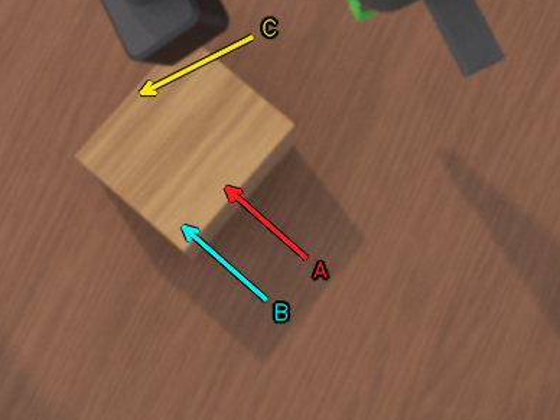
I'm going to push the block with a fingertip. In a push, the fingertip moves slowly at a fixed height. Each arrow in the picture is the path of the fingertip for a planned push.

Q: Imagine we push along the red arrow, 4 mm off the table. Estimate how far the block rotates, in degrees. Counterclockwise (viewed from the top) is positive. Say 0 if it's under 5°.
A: 0
